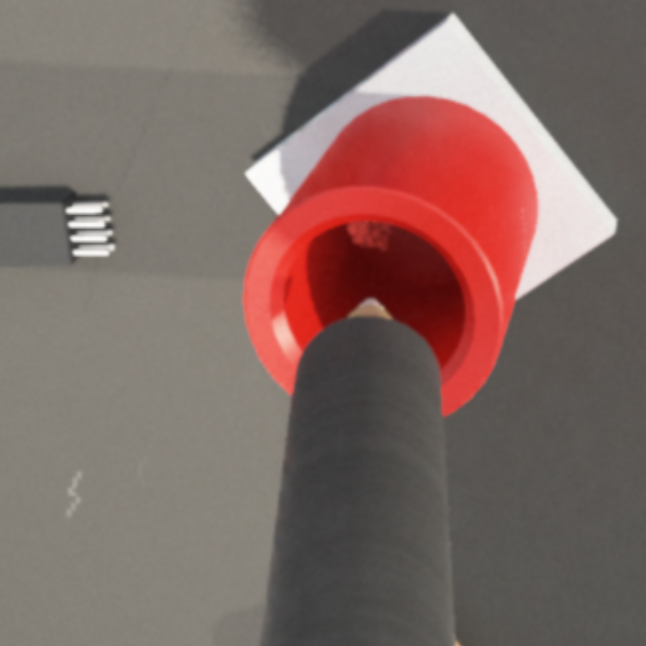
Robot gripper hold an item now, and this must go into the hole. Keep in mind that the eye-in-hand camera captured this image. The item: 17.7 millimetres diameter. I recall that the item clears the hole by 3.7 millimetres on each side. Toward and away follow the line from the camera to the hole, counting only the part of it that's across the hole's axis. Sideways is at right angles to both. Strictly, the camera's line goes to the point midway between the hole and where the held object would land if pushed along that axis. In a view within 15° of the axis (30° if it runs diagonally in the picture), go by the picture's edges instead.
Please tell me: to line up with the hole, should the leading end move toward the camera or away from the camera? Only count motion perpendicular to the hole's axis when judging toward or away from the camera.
Away
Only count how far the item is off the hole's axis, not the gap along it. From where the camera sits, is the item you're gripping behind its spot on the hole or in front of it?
In front
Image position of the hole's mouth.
(371, 312)
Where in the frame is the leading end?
(370, 305)
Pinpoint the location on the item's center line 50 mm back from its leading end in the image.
(363, 507)
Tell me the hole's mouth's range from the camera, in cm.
21.9 cm
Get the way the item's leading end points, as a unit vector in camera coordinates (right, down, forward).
[0.00, -0.32, 0.95]
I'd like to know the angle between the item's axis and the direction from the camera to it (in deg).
25°
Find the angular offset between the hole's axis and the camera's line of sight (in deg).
27°
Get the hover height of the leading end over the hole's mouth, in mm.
0.3 mm
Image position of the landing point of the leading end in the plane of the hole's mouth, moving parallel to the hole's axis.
(370, 304)
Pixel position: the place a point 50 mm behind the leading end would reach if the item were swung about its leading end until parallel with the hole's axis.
(271, 497)
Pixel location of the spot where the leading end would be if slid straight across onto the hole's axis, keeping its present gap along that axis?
(370, 313)
